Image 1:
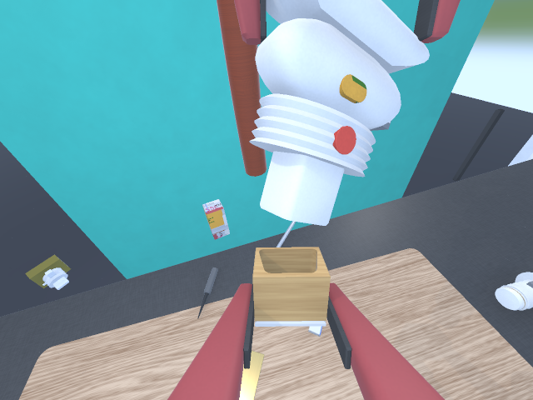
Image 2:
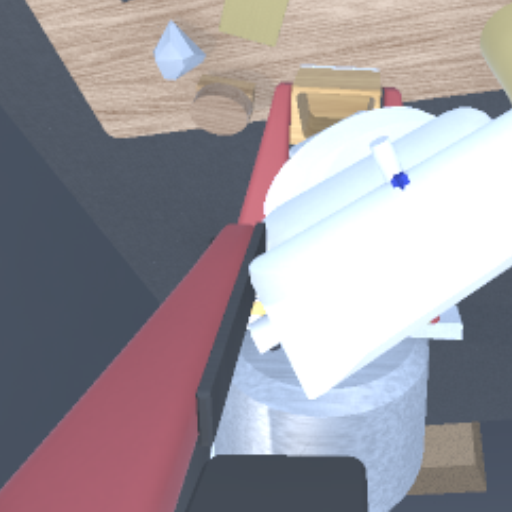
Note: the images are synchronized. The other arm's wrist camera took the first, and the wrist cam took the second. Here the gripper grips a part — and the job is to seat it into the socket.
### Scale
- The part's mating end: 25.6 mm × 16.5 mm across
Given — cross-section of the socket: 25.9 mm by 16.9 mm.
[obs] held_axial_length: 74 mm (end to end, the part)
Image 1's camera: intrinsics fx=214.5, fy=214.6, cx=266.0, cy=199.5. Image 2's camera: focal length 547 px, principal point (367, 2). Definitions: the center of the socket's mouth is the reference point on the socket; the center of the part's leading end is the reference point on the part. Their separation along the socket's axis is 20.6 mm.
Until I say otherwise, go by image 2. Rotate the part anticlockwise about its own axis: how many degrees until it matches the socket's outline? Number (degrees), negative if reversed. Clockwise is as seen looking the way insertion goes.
-26
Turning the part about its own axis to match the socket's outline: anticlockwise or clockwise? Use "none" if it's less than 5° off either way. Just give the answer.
Clockwise
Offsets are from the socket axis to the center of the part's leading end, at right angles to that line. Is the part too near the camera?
No
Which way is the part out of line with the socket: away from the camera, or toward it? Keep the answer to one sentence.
It is out of line away from the camera.
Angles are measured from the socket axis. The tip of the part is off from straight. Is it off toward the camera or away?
away
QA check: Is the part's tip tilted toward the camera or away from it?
The tip is tilted 14° away from the camera.
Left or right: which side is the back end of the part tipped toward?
Right
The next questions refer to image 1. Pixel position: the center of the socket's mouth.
(289, 259)
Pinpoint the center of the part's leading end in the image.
(296, 217)
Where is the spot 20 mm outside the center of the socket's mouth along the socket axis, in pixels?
(289, 216)
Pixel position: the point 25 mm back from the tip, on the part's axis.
(314, 151)
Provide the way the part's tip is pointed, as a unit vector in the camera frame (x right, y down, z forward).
[-0.25, 0.96, 0.11]
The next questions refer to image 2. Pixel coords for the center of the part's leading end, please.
(337, 152)
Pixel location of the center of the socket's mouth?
(335, 118)
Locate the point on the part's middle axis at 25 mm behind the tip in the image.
(360, 175)
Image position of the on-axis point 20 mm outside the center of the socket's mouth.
(331, 144)
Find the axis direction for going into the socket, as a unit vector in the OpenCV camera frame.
[0.00, -0.17, 0.99]
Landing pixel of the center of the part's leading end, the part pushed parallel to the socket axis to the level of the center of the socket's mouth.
(340, 125)
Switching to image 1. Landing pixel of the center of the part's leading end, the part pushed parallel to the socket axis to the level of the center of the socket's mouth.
(294, 263)
